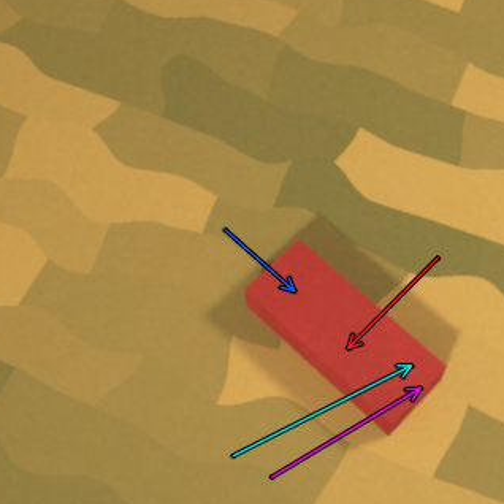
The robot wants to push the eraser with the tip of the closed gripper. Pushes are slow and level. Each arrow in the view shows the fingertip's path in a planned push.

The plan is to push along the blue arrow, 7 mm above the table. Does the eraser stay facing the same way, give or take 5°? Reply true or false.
true
